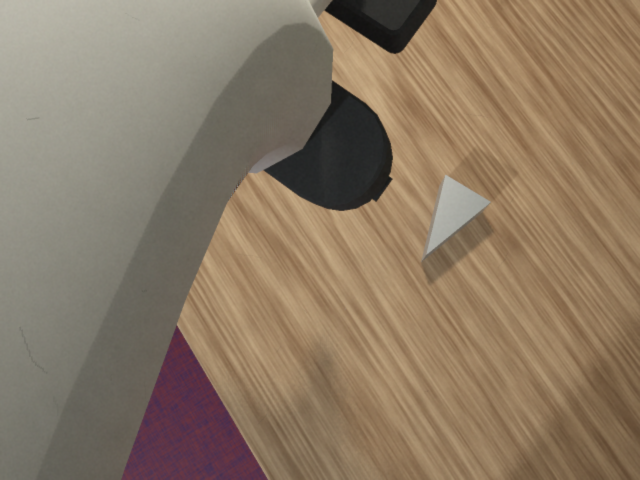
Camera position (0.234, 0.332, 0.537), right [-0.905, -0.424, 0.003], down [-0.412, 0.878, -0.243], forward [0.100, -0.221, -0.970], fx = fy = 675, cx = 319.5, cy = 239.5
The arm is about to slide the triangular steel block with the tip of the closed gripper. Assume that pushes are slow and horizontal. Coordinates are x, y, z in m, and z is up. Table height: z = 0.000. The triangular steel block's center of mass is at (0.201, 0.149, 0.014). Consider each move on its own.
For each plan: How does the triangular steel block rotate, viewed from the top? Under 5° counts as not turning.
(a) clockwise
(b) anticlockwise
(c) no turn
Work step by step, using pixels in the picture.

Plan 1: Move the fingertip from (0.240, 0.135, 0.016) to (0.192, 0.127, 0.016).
Center of mass: (451, 215)
Path: (413, 179) to (471, 194)
Looking along the push, its line passes 0.020 m left of the center of mass.
Pushing on the left turns it clockwise.
Answer: a

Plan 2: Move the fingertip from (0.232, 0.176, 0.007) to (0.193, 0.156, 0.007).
Center of mass: (451, 215)
Path: (401, 230) to (455, 228)
Looking along the push, its line passes 0.010 m right of the center of mass.
Pushing on the right turns it counterclockwise.
Answer: b

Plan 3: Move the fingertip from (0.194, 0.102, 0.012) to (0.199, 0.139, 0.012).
Center of mass: (451, 215)
Path: (480, 169) to (457, 206)
Looking along the push, its line passes 0.001 m left of the center of mass.
That leaves almost no lever to turn it.
Answer: c

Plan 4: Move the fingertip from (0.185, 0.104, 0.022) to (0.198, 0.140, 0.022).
Center of mass: (451, 215)
Path: (492, 172) to (460, 204)
The line of the push goes through the center of mass.
That leaves almost no lever to turn it.
Answer: c
